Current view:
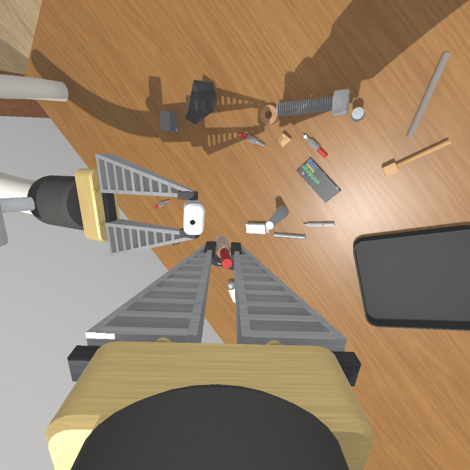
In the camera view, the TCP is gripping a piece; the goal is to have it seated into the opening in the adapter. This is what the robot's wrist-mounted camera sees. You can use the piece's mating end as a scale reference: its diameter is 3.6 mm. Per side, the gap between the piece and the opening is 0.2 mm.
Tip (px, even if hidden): [220, 236]
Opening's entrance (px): [192, 222]
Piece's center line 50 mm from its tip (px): [227, 263]
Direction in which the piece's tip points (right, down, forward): [-0.14, -0.33, 0.93]
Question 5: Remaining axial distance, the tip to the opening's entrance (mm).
Unclear from this far: roughly 0 to 11 mm. A closer look would help.
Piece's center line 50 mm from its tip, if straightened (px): [232, 263]
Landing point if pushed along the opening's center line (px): [219, 235]
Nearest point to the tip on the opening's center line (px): [192, 222]
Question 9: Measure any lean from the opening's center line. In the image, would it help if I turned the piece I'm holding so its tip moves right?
No
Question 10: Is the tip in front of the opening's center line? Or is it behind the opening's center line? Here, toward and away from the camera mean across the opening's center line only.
Behind
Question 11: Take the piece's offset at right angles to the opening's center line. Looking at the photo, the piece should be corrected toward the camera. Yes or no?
Yes
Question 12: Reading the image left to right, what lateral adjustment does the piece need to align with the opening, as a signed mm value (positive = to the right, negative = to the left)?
-17.2 mm
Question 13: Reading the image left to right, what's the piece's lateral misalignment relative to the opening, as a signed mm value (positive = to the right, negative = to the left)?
+17.2 mm
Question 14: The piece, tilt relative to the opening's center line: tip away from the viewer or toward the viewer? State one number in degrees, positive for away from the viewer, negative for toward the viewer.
1
